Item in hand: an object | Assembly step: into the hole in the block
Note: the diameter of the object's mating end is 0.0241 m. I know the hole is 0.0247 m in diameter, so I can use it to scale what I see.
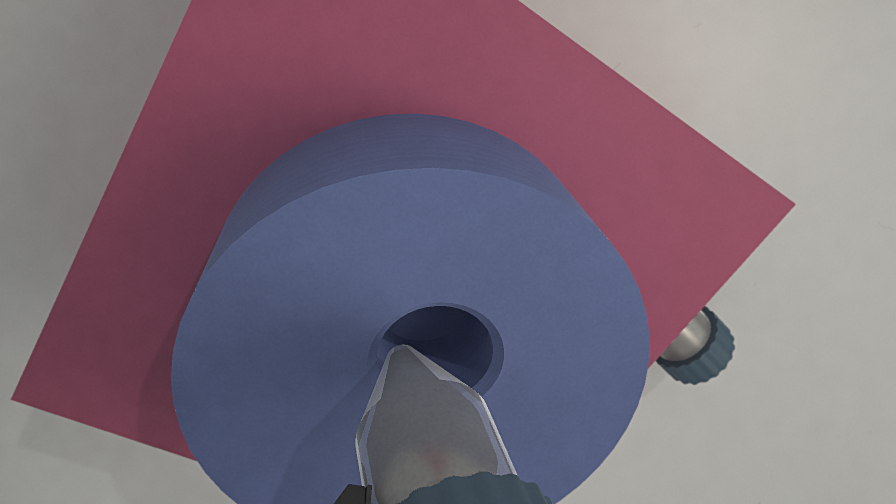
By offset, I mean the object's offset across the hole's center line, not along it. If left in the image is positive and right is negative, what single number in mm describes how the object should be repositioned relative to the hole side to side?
-7.0 mm

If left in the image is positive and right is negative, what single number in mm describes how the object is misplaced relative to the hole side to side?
+7.0 mm

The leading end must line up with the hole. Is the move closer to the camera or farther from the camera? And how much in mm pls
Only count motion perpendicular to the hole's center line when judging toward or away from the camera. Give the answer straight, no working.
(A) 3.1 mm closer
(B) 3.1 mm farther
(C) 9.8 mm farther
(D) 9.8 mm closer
B

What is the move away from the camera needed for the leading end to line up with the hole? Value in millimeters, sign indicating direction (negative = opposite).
3.1

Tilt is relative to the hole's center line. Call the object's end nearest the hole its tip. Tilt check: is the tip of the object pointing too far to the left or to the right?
left

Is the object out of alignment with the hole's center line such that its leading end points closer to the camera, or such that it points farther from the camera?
closer

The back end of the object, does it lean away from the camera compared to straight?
Yes

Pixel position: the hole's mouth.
[436, 361]

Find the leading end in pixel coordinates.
[401, 356]

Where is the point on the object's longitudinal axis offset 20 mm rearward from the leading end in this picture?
[422, 426]

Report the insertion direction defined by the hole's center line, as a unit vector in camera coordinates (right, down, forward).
[-0.13, -0.45, 0.88]

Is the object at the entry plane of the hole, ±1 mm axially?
yes

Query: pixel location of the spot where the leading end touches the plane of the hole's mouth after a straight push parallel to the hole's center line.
[401, 354]

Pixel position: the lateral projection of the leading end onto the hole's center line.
[436, 363]

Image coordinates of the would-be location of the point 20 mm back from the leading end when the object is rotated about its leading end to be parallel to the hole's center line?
[408, 424]
